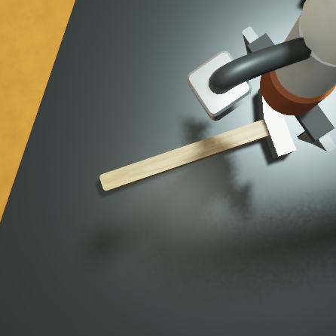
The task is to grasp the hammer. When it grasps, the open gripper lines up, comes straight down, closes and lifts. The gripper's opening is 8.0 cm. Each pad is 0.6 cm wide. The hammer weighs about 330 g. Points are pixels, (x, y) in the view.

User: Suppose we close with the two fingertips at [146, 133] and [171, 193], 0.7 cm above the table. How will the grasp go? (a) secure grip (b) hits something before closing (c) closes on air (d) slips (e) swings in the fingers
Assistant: e
